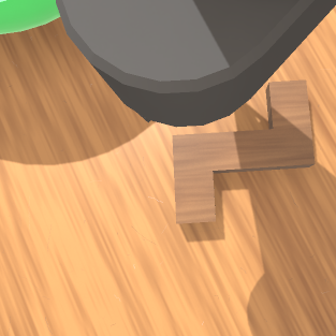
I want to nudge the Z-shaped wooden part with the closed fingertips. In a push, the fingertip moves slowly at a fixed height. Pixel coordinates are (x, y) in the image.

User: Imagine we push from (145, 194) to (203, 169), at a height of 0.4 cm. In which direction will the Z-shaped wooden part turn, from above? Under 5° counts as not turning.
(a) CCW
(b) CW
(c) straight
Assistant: c
